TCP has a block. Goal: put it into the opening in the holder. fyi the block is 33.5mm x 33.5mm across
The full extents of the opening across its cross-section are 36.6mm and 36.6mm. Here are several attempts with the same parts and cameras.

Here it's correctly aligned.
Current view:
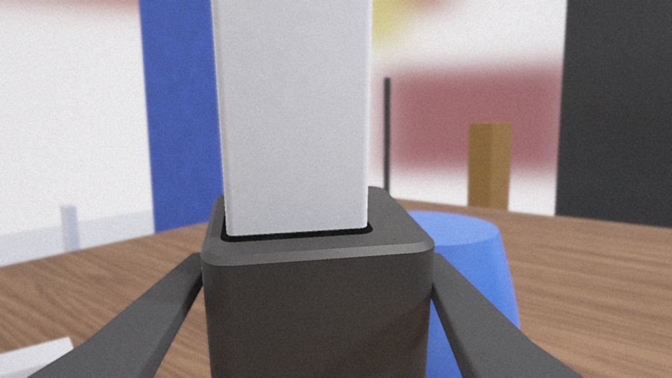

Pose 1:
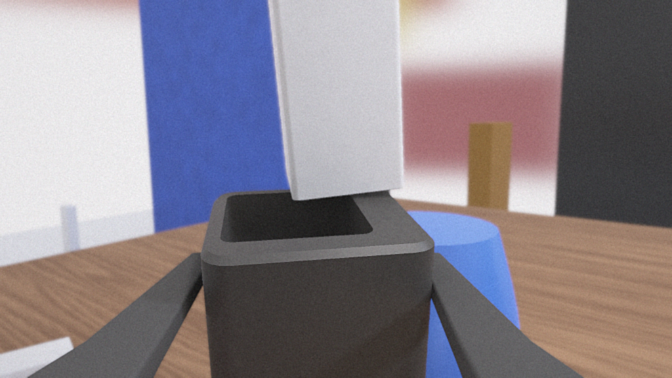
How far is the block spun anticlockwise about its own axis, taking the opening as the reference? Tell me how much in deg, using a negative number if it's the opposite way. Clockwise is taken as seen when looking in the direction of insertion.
-1

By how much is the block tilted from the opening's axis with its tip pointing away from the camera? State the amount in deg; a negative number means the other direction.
1

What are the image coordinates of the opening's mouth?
(293, 212)

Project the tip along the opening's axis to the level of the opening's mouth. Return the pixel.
(340, 183)

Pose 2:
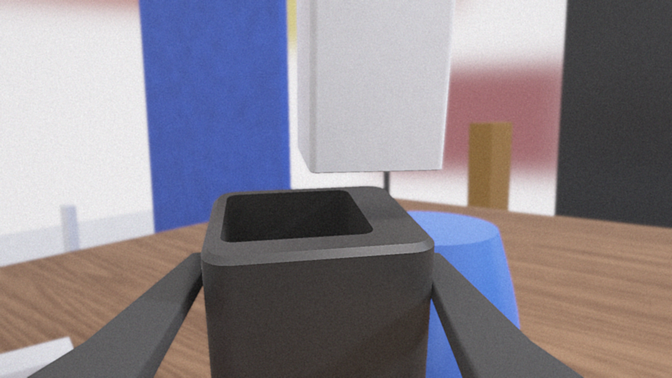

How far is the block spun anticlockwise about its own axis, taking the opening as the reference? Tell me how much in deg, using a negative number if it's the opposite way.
0

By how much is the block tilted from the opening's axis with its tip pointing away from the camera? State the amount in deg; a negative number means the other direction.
-1

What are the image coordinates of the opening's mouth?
(293, 212)

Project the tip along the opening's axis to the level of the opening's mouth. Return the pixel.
(361, 204)

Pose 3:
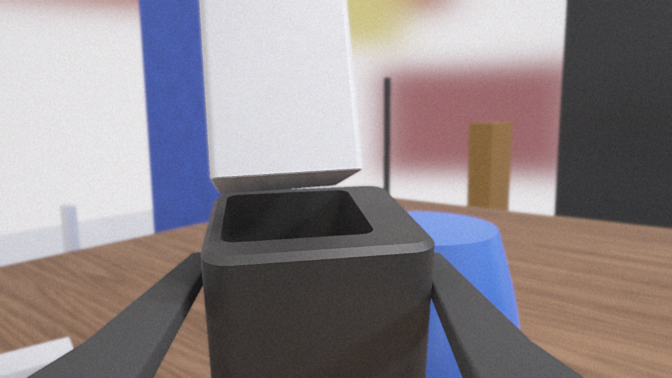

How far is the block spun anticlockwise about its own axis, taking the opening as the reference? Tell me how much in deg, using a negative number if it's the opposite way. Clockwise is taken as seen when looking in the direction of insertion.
2

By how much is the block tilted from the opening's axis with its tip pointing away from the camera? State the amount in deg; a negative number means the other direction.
-22

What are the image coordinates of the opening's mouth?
(293, 212)

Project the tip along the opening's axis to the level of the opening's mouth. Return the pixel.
(284, 220)

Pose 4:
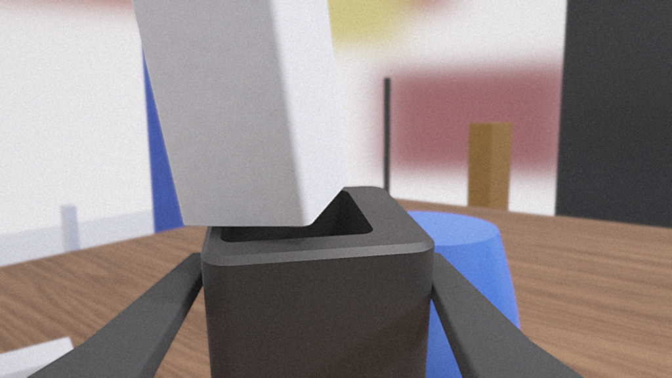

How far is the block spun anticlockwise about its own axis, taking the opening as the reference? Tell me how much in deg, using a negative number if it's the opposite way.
-27

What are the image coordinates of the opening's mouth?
(293, 212)

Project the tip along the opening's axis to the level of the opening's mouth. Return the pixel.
(272, 215)

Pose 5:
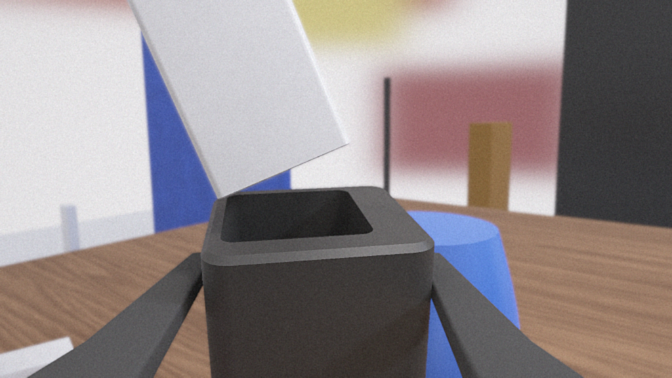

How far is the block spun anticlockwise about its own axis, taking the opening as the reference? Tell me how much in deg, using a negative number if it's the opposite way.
-1

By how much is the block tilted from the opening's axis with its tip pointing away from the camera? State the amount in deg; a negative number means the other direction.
-11

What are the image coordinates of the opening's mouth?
(293, 212)

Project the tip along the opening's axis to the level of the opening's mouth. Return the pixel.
(286, 210)

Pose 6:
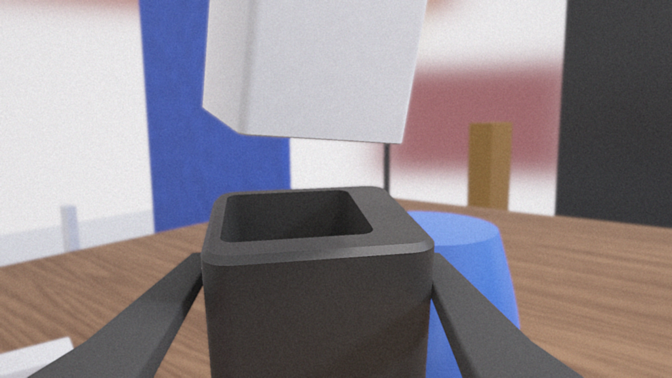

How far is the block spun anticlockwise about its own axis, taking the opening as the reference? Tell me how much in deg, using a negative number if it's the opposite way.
16

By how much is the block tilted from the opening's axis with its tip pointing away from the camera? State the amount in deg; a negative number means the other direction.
-1

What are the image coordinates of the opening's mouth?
(293, 212)

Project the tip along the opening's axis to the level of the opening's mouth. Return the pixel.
(298, 241)

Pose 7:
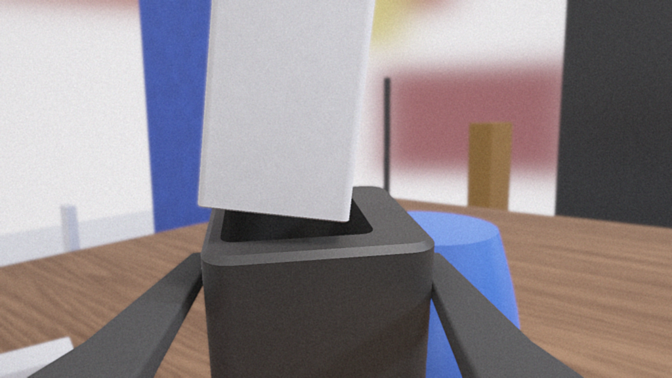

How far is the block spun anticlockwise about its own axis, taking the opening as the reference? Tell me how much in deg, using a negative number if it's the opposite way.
-9

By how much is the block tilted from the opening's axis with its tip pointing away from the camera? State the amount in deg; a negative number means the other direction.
-7

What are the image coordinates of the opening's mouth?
(293, 212)

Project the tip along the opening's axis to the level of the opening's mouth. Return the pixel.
(280, 220)
